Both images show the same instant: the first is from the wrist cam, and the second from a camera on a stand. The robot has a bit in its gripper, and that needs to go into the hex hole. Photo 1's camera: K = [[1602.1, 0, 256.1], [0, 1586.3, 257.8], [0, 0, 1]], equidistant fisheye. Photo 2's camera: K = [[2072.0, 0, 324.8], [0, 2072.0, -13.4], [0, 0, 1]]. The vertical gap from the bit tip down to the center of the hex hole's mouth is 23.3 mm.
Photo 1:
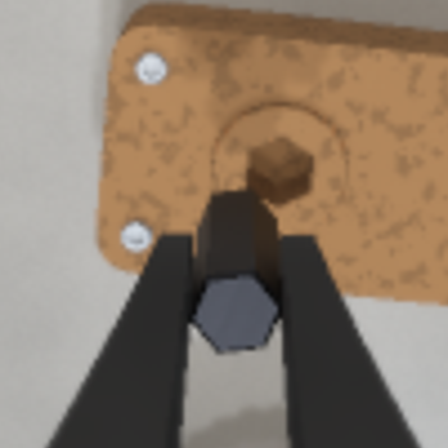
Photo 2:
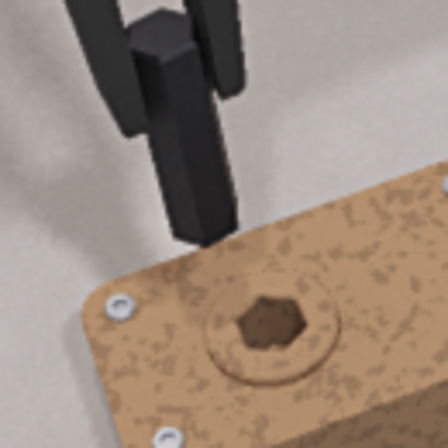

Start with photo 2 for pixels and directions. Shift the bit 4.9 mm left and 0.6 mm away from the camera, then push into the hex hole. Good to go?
No. That move goes the wrong way. Swing the bit's back end 2.2° toward the camera, pivoting on its tip. Turn it 16.1° counterclockwise, as seen from its back end. Shift the bit 4.9 mm right and 0.6 mm away from the camera. Then slide it straight in.

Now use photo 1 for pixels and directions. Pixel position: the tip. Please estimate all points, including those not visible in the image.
(237, 223)

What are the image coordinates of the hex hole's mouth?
(279, 172)

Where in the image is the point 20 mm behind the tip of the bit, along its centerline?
(236, 275)

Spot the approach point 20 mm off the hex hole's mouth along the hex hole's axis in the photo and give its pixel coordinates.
(279, 218)

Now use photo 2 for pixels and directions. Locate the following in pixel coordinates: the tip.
(206, 223)

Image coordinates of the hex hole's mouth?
(271, 322)

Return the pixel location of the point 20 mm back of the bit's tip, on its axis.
(178, 108)

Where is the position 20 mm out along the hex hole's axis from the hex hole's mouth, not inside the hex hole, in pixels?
(248, 225)

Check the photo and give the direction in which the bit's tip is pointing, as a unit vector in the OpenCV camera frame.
[0.12, 0.73, 0.67]

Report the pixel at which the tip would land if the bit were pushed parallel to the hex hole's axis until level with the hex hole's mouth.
(235, 335)

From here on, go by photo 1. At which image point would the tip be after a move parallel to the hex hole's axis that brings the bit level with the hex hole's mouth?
(241, 169)

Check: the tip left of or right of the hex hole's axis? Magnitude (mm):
4.9 mm left

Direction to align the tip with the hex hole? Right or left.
Right
